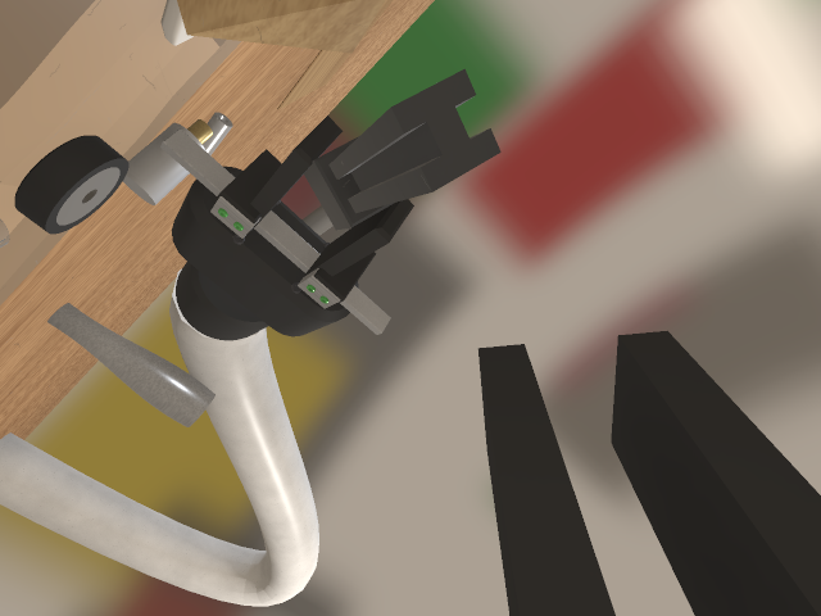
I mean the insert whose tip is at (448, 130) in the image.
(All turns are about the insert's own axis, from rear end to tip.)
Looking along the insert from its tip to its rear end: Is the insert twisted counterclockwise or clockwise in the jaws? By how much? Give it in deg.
17.7° clockwise

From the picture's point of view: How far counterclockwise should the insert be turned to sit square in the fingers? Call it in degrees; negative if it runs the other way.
+17.7
